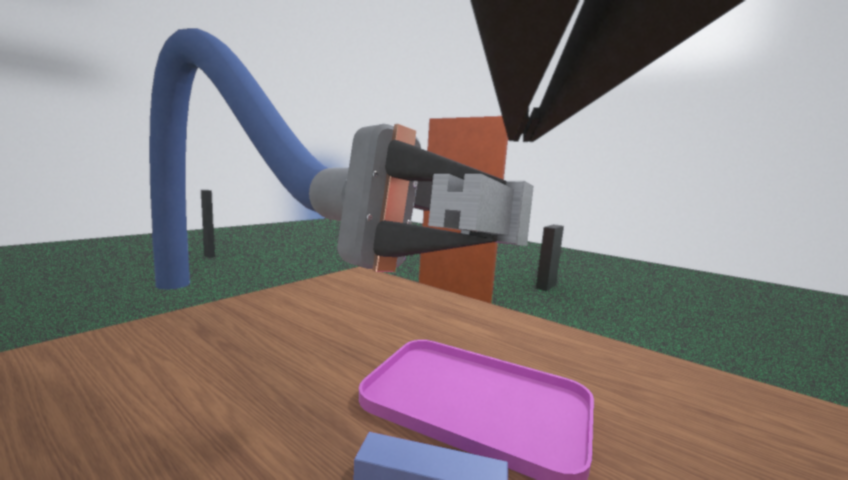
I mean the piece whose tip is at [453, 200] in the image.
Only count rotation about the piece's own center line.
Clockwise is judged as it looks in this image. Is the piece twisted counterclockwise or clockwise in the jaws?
Counterclockwise
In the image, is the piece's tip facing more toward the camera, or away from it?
Toward
